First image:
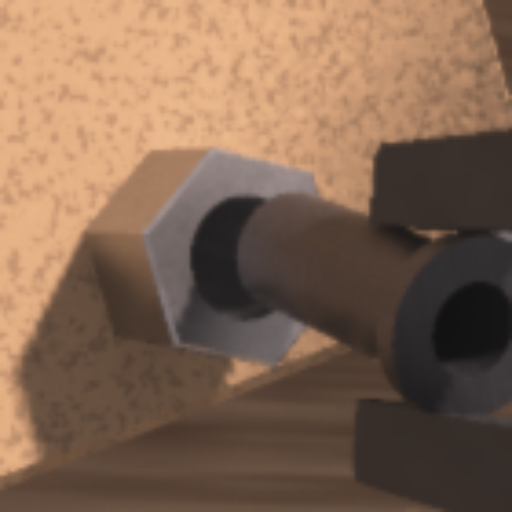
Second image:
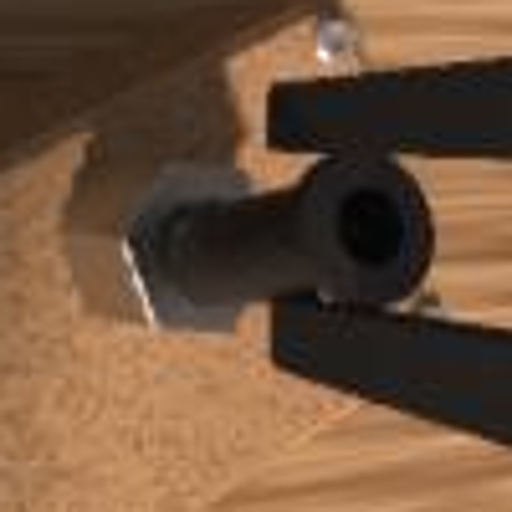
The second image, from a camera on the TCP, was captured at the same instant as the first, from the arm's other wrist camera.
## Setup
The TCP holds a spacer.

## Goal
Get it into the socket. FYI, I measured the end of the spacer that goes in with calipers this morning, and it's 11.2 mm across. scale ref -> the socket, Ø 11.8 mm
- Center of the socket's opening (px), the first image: (246, 257)
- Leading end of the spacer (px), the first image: (290, 250)
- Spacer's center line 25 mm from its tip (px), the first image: (459, 323)
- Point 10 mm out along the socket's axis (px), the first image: (302, 261)
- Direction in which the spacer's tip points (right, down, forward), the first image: [-0.34, -0.18, 0.92]
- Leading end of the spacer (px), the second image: (208, 259)
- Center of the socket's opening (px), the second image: (202, 247)
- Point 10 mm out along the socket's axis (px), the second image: (260, 254)
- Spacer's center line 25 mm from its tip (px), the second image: (357, 229)
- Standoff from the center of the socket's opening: 3.9 mm
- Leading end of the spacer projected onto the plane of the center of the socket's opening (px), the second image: (186, 256)
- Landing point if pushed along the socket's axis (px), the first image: (268, 249)
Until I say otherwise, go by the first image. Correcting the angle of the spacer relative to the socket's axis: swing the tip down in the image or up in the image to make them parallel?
Down
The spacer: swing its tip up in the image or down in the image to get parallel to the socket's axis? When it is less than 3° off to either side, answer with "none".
Down
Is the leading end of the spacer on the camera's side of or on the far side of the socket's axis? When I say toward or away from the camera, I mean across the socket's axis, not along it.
Far side
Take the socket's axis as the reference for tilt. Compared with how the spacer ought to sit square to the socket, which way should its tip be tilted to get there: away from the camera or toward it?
Away from the camera
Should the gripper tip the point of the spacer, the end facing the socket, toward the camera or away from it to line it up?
Away from it
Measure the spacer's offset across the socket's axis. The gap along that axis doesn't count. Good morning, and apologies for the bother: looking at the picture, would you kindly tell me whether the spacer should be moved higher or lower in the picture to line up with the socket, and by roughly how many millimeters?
Lower, by 0.9 mm
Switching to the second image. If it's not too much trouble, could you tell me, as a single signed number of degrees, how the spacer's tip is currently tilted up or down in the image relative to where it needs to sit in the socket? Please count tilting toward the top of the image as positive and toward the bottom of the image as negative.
-10.9°
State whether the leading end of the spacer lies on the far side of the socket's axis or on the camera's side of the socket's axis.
Camera's side
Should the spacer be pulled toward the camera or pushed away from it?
pushed
